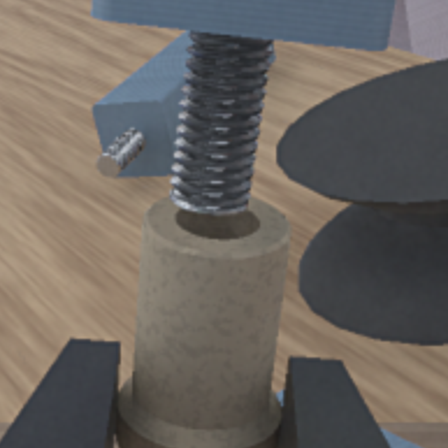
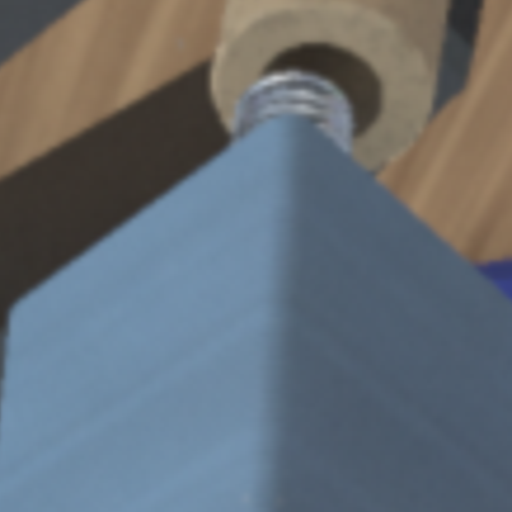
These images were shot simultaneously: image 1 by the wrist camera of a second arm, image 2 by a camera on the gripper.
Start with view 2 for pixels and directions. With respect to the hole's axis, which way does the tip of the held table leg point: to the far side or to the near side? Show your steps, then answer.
Tip at (293, 117)
30 mm back along its center line: (268, 465)
If it were straight, that would be at (223, 469)
The difference has a component of 10.9 px to the near side
At about 11.15 px/mm, that's 10.9 / 11.15 = 1.0 mm
Its tail end leans asin(1.0 / 30) = 2° that way, so its tip points to the far side
Answer: far side
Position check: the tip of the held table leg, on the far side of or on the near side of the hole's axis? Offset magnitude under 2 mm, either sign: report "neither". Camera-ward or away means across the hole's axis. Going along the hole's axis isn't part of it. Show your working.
View 2: tip at (293, 117), hole at (320, 94)
View 1: tip at (208, 201), hole at (217, 220)
Let g be the gap along the axis, d the offset away from view 2's camera, and s the offset to the right in view 2
s ≈ -1.4 mm
In view 2 it looks 1.7 mm out along the axis: 0.67 g + 0.74 d = 1.7
In view 1 it looks 1.7 mm out along the axis: 0.9 g - 0.33 d + 0.29 s = 1.7
Solving: g = 2.4 mm, d = 0.1 mm
Answer: neither
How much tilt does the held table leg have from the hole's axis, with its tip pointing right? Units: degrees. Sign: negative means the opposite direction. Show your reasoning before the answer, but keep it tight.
Tip at (293, 117)
30 mm back along its center line: (268, 465)
If it were straight, that would be at (223, 469)
The difference has a component of 42.8 px right
At about 16.62 px/mm, that's 42.8 / 16.62 = 2.6 mm
Its tail end leans asin(2.6 / 30) = 5° that way, so its tip points left
Answer: -5
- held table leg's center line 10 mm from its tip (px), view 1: (222, 101)
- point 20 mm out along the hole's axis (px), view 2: (277, 319)
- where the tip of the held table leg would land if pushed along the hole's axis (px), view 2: (298, 91)
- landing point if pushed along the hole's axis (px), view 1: (206, 224)
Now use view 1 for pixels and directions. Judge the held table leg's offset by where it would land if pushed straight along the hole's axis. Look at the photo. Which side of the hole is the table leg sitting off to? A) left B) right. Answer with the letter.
A
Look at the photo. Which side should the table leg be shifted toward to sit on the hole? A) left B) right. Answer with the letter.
B
